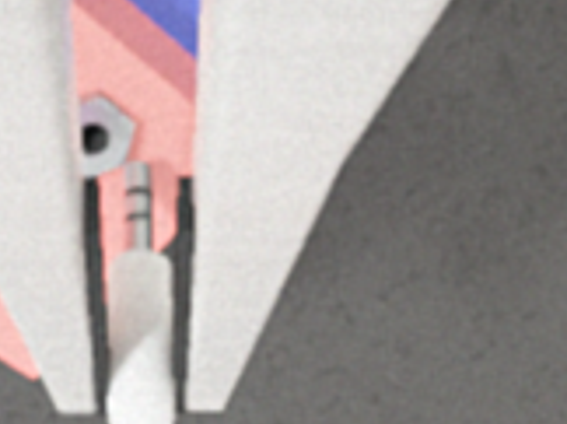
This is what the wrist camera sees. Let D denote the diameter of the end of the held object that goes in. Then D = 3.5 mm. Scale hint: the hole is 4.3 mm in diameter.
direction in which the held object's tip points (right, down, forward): [-0.01, -0.90, 0.43]
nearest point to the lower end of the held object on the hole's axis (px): x=93, y=141
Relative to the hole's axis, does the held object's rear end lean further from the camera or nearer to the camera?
further
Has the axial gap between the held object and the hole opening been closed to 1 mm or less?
yes
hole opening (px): x=92, y=139
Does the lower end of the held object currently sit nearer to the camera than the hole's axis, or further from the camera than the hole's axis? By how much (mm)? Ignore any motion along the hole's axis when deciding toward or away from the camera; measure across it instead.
further, 4.9 mm
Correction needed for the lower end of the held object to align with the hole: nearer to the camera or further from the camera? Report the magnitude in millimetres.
nearer, 4.9 mm
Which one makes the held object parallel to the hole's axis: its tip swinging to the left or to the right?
left
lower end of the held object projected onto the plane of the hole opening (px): x=137, y=163
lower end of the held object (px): x=138, y=165
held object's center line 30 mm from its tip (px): x=141, y=391
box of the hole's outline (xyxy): [74, 122, 110, 156]
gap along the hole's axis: 0.7 mm
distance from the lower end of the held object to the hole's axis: 6.3 mm
